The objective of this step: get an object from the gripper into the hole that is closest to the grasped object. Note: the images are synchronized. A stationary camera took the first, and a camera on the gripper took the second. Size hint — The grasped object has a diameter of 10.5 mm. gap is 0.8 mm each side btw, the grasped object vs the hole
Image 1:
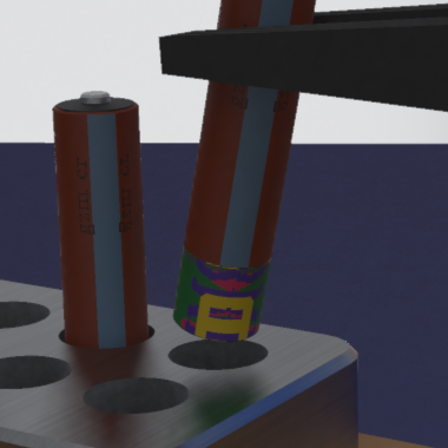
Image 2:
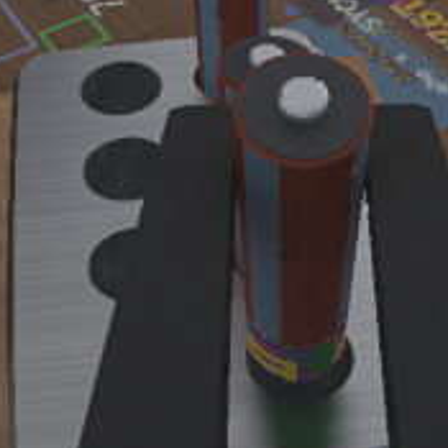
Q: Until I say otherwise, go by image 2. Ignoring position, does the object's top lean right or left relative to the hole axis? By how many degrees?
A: 1 degree right
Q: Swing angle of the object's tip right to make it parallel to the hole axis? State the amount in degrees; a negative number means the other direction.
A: 1
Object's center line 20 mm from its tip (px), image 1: (240, 169)
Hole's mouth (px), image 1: (218, 353)
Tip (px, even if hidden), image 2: (296, 337)
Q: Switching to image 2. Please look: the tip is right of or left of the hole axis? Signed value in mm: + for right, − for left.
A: -0.3
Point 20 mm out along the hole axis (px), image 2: (297, 242)
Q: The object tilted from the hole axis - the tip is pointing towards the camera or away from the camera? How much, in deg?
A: 13 degrees away
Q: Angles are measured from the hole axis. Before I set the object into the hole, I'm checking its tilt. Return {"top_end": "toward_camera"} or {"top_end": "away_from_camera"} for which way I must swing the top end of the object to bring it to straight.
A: {"top_end": "away_from_camera"}
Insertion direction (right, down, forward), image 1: [0.02, 0.96, 0.29]
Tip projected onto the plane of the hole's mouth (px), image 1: (216, 354)
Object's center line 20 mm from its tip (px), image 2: (298, 255)
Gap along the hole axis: 3.9 mm
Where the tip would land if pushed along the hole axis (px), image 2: (297, 357)
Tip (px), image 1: (215, 323)
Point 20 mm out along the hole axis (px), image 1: (213, 192)
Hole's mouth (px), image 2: (300, 357)
